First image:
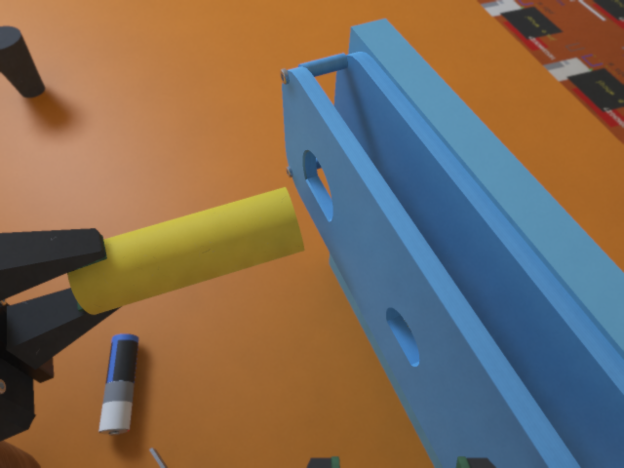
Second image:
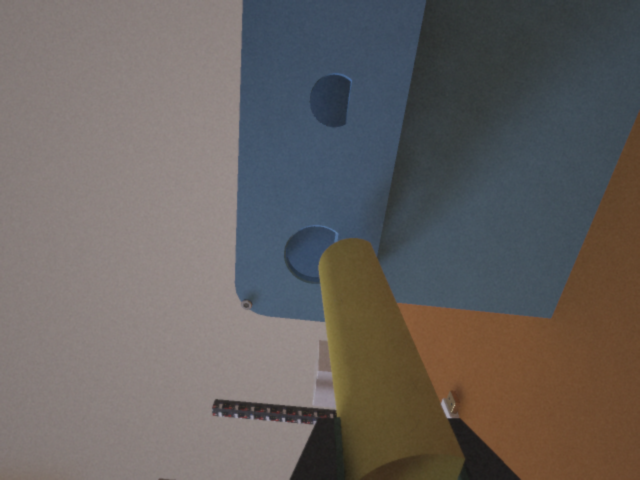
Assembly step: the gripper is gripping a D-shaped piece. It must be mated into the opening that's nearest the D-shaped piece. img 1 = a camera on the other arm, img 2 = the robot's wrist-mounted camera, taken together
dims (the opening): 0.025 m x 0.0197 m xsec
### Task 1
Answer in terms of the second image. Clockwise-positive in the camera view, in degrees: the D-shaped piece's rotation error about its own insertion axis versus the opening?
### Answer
-6.6°

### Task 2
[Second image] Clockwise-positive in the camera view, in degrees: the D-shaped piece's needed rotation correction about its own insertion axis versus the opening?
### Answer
6.6°

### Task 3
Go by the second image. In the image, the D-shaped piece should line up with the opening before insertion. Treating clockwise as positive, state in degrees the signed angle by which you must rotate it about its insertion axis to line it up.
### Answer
+6.6°

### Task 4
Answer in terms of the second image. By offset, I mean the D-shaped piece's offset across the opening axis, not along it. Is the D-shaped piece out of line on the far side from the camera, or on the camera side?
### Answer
On the far side from the camera, 1.7 mm.

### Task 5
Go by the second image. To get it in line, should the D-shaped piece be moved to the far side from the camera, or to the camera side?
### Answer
To the camera side, 1.7 mm.

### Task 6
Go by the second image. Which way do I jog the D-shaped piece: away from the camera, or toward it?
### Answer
toward

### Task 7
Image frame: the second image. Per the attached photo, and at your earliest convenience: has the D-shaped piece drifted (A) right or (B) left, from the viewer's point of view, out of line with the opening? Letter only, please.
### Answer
A

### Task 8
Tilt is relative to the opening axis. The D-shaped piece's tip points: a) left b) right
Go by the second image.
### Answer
a

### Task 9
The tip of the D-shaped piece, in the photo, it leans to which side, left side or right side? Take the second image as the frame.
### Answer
left

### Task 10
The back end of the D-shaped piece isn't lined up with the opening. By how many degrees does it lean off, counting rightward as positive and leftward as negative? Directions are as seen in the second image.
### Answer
+3.7°

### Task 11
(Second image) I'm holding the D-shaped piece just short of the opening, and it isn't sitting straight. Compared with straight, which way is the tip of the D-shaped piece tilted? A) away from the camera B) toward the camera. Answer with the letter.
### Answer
B

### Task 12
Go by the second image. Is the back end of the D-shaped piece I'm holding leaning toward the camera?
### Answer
No.

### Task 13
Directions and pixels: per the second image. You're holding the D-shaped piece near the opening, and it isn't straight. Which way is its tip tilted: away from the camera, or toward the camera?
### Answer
toward
